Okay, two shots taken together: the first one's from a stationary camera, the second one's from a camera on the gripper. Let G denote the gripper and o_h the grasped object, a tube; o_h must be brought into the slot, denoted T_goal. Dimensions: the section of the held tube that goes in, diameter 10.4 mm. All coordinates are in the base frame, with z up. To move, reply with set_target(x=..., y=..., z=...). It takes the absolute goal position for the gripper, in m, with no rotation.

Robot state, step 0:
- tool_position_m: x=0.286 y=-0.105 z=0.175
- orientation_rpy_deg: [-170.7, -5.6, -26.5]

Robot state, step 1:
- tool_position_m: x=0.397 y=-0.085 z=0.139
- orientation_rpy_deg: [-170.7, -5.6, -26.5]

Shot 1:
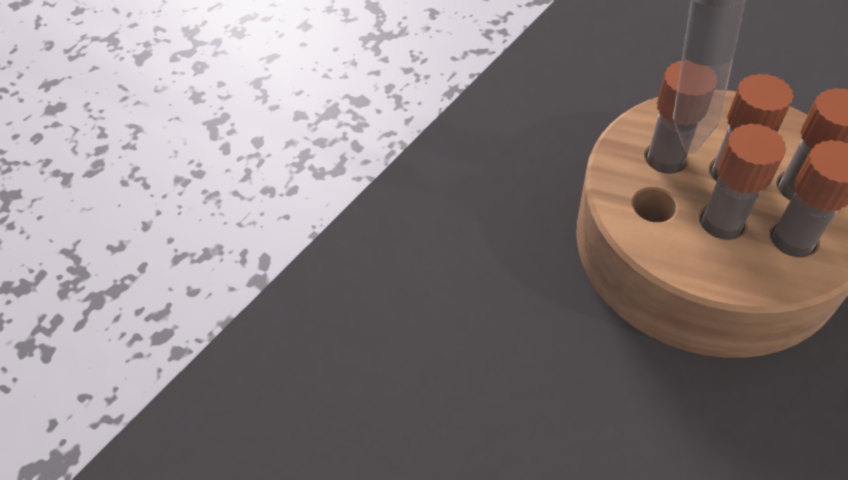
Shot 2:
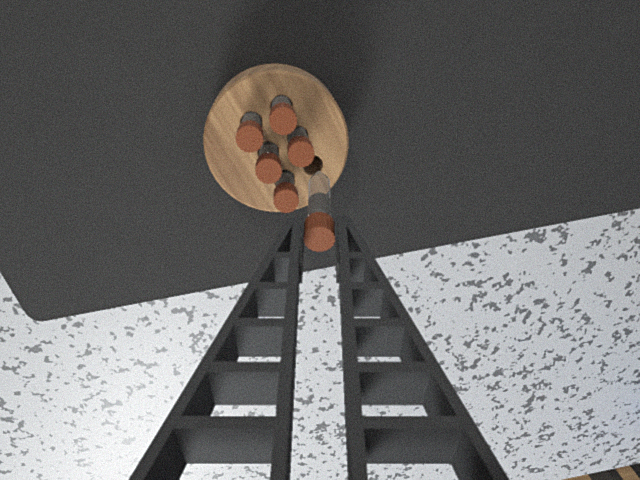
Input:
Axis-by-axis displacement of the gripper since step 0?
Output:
x=0.111 y=0.020 z=-0.036

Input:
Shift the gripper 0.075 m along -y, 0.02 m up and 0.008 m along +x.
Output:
set_target(x=0.405, y=-0.160, z=0.159)

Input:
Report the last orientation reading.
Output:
[-170.7, -5.6, -26.5]
